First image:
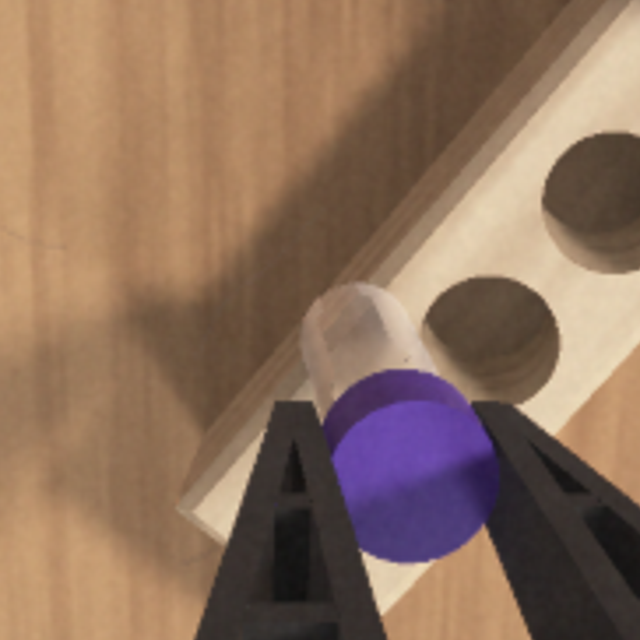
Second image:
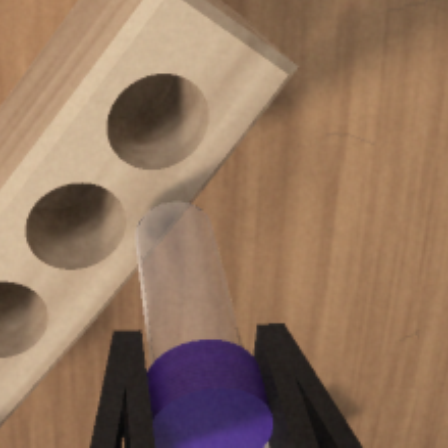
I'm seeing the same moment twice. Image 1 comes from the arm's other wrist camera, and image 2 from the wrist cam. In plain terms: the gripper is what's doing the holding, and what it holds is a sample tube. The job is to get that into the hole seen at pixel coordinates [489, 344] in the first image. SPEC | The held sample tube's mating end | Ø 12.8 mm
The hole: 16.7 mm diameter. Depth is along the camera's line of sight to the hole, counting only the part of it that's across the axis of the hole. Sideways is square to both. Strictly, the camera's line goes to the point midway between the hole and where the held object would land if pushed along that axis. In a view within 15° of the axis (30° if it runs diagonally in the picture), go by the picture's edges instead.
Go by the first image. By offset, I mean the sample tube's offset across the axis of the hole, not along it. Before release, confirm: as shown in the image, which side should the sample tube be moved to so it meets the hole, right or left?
Right
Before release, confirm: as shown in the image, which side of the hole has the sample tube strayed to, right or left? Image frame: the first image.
Left
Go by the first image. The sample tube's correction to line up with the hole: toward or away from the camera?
Away
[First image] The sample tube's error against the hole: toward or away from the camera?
Toward
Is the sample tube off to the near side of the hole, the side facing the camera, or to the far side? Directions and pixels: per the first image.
near
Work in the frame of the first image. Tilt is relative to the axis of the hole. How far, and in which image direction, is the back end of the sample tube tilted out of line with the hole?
9° to the right
